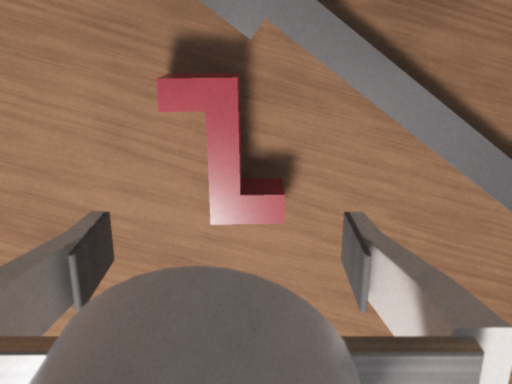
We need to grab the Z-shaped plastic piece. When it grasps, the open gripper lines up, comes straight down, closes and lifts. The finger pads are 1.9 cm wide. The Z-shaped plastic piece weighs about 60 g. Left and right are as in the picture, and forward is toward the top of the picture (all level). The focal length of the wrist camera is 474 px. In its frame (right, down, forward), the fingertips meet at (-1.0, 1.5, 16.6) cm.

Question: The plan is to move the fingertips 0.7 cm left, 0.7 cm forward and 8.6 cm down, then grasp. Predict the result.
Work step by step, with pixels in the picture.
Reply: Open fingertips: (146, 156) and (301, 156)
Their height above the table: 3.6 cm
Way in: clear.
Between the pads: nothing. They close 0.4 cm short of it.
Answer: The fingers miss it, and close on air.

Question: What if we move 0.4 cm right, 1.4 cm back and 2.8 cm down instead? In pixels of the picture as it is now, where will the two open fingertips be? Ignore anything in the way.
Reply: (144, 240) and (337, 241)

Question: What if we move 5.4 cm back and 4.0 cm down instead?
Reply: (148, 308) and (320, 309)

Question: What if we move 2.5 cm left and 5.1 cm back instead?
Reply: (59, 359) and (268, 359)

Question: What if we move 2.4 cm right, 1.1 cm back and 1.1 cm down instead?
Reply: (187, 250) and (398, 250)

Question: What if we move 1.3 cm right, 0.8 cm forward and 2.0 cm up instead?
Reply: (133, 239) and (397, 239)

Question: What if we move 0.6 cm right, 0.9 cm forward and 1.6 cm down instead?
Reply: (139, 196) and (352, 196)

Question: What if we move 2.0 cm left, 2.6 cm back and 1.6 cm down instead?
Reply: (79, 280) and (280, 280)
